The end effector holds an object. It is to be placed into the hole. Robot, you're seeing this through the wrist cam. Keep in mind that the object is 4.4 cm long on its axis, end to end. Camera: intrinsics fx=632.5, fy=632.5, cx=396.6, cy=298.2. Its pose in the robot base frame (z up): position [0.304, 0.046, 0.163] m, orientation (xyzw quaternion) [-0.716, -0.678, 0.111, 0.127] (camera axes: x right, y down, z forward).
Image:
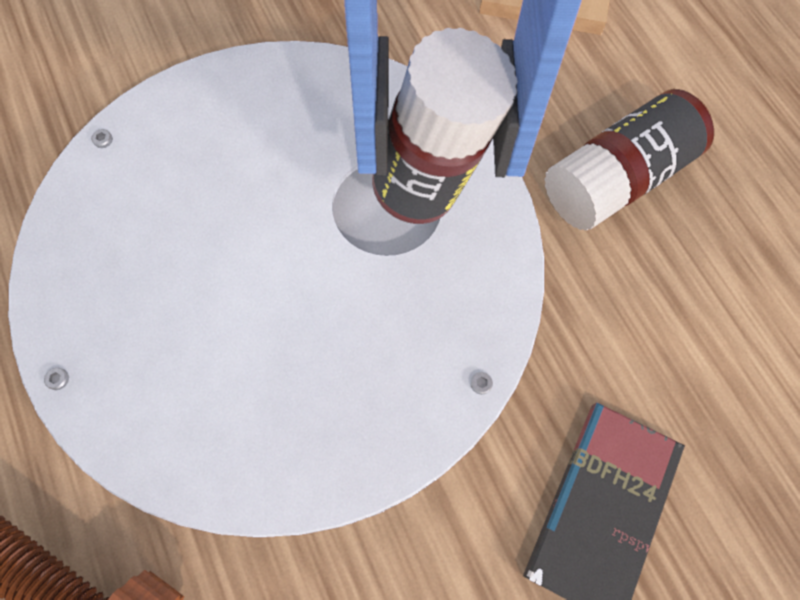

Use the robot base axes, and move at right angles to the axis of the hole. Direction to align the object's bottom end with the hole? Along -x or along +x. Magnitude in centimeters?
0.3 cm -x

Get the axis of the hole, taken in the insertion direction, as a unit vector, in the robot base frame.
[0.00, 0.00, -1.00]

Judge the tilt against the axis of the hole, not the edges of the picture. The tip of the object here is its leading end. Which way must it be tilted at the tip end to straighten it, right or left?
right

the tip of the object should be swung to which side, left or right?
right

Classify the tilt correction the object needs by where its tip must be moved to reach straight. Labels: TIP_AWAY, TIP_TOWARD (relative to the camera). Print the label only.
TIP_TOWARD

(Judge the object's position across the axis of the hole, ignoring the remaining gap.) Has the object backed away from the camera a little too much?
No

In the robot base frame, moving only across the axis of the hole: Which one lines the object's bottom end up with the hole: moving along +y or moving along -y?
-y

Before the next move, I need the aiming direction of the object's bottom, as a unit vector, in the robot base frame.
[-0.06, -0.16, -0.99]
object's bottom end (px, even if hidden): [413, 187]
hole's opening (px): [387, 205]
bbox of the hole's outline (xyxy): [332, 157, 441, 255]
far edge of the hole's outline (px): [389, 157]
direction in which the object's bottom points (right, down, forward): [-0.18, 0.28, 0.94]
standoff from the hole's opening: 1.5 cm
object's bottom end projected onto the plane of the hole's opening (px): [411, 214]
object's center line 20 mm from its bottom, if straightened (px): [416, 140]
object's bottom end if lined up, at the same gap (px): [386, 176]
